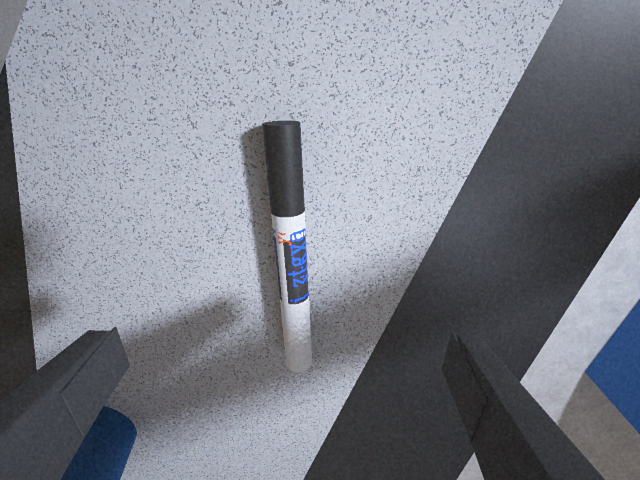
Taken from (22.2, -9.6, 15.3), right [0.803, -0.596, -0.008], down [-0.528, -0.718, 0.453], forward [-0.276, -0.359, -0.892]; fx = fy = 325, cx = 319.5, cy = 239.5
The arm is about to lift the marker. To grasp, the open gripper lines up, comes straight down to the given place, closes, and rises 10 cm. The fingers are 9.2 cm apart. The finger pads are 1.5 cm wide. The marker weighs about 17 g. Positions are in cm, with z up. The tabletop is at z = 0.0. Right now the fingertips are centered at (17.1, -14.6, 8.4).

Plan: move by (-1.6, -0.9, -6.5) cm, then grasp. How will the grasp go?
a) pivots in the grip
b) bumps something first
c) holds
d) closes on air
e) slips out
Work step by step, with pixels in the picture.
Open fingertips: (190, 272) and (379, 274)
Their height above the table: 2.0 cm
Way in: clear.
Between the pads: nothing. They close 0.3 cm short of it.
Answer: d
